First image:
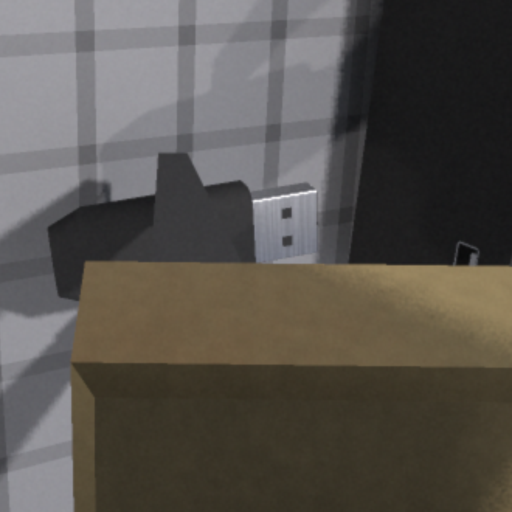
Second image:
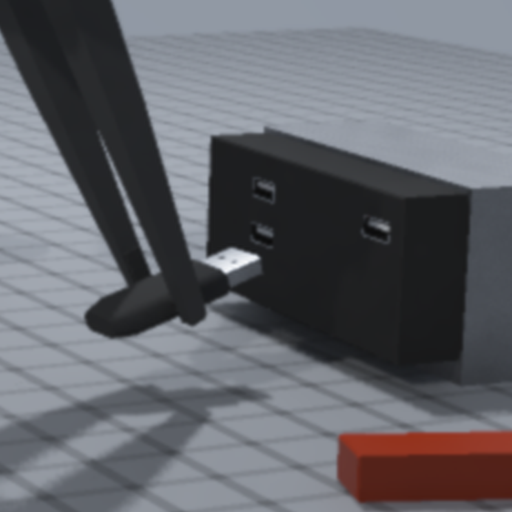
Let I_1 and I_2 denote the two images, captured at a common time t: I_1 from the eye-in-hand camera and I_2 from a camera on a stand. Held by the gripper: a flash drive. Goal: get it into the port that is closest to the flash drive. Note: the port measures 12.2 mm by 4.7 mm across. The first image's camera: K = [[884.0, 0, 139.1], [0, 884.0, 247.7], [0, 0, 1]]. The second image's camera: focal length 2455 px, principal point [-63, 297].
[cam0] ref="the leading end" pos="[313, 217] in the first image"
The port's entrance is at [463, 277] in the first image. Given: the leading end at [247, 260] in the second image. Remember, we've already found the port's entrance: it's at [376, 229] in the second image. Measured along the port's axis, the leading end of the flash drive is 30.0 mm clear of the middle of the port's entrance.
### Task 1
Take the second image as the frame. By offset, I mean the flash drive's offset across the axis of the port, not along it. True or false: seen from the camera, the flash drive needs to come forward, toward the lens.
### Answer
True

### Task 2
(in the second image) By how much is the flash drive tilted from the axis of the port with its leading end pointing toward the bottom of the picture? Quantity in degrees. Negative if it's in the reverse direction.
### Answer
-17

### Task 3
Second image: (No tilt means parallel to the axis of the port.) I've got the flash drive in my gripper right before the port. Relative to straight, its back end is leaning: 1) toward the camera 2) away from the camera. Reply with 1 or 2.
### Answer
1

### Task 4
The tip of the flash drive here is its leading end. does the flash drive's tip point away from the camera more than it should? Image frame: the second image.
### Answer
yes

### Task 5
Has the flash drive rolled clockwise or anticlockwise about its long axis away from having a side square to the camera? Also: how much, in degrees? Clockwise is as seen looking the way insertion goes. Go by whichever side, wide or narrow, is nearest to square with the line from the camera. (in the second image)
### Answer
Clockwise, 25°

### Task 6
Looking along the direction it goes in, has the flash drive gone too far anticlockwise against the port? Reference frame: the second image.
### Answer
No

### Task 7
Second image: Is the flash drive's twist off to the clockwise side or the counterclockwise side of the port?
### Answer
clockwise
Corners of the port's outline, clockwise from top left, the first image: [459, 242], [478, 250], [466, 312], [448, 302]
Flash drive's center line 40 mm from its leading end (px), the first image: [90, 255]
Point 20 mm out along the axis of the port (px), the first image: [380, 289]
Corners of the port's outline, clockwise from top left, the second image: [364, 215], [389, 224], [388, 242], [363, 234]
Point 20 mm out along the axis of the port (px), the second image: [306, 233]
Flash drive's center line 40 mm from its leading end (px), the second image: [120, 315]
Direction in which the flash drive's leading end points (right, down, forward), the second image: [0.84, -0.35, 0.42]
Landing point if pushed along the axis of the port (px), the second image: [351, 253]
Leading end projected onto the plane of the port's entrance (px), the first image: [440, 204]
